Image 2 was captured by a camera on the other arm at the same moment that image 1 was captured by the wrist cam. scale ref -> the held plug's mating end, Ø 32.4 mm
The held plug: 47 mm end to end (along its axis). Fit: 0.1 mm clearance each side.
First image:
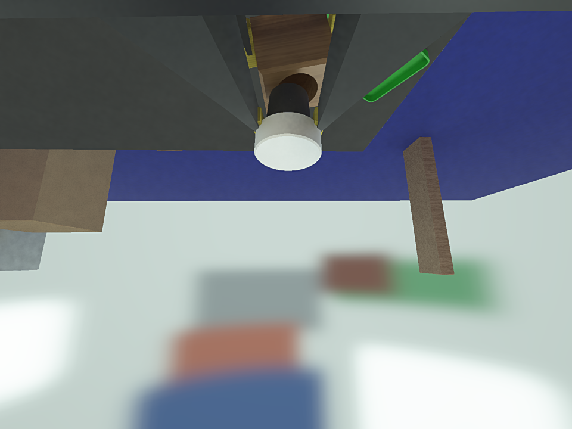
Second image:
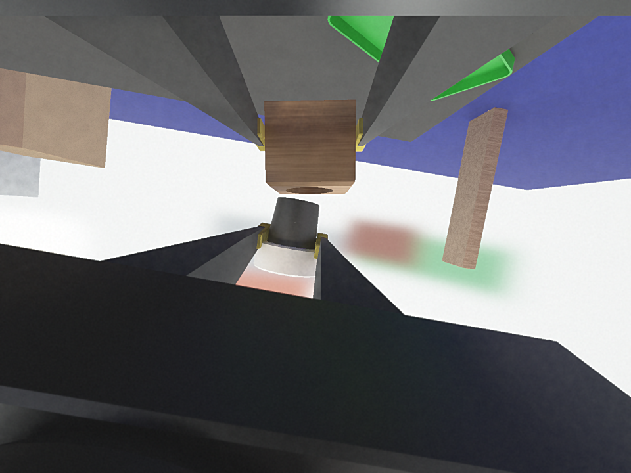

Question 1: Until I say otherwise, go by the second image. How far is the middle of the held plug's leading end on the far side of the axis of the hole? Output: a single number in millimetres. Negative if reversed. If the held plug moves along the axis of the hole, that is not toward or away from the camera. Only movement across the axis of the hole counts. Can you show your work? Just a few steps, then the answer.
The second image: leading end at (298, 201), hole at (309, 190)
The first image: leading end at (288, 99), hole at (296, 92)
Let g be the gap along the axis, d the offset away from the second image's camera, and s the offset to the right in the second image
s ≈ -7.3 mm
In the second image it looks 7.3 mm out along the axis: 0.99 g + 0.14 d = 7.3
In the first image it looks 3.1 mm out along the axis: 0.74 g + 0.66 d + 0.15 s = 3.1
Solving: g = 7.7 mm, d = -2.3 mm
Final answer: -2.3
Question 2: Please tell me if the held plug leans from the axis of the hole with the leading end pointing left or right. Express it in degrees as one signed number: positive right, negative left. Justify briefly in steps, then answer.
Leading end at (298, 201)
30 mm back along its center line: (291, 245)
If it were straight, that would be at (299, 245)
The difference has a component of 7.9 px left
At about 1.47 px/mm, that's 7.9 / 1.47 = 5.4 mm
Its back end leans asin(5.4 / 30) = 10° that way, so its leading end points right
Final answer: 10
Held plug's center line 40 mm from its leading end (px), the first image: (288, 147)
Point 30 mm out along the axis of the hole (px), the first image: (303, 126)
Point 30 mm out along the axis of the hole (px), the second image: (309, 234)
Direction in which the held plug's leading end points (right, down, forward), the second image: [0.18, -0.98, -0.02]
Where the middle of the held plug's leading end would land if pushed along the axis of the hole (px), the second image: (298, 190)
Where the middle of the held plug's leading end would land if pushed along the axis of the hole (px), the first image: (287, 91)
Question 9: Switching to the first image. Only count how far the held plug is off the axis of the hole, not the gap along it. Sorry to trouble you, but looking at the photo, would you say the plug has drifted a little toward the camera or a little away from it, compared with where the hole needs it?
toward
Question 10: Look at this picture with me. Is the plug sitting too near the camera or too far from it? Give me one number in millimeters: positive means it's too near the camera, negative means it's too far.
+3.6 mm
